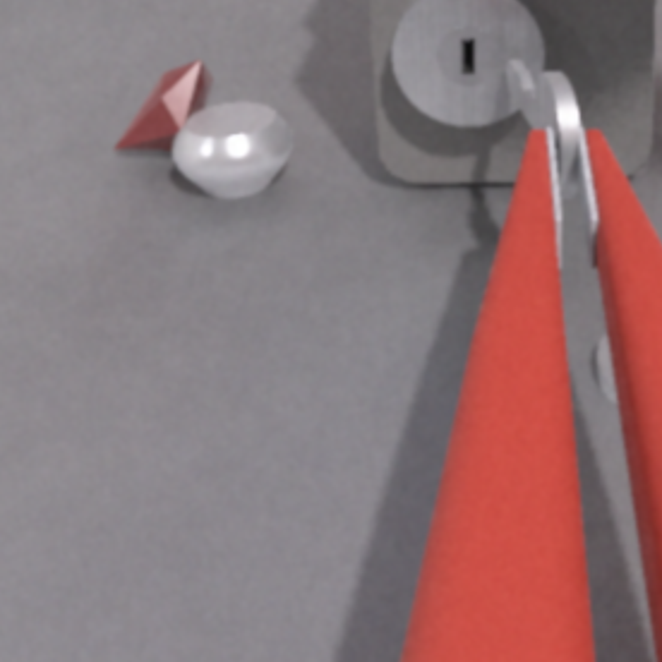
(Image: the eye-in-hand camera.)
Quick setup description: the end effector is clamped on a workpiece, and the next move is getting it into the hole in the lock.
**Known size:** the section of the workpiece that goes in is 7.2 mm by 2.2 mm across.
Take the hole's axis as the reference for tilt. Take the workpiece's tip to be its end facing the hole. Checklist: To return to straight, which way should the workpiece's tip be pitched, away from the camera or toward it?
The tip should be pitched 4° toward the camera.

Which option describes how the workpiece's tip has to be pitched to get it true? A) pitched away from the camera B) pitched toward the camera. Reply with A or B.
B

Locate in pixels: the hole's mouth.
[468, 56]

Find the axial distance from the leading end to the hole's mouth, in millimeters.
2 mm

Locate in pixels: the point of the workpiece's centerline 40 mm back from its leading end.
[557, 138]

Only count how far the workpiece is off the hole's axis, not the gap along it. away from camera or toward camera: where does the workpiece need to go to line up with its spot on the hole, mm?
toward camera, 2 mm

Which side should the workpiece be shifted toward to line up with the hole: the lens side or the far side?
the lens side

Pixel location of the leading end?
[511, 69]

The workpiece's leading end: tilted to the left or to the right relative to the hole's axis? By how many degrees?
Left, 11°

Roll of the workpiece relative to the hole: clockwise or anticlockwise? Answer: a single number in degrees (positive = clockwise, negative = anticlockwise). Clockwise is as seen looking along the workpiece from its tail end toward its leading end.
1

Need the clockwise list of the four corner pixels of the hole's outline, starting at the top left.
[461, 39], [474, 38], [475, 73], [462, 74]

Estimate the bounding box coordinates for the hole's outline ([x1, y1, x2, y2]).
[461, 38, 475, 74]

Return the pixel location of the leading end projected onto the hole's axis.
[468, 59]

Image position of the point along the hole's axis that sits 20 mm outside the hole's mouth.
[465, 94]

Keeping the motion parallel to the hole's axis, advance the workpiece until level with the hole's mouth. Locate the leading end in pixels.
[511, 66]

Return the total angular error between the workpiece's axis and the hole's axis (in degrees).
12°
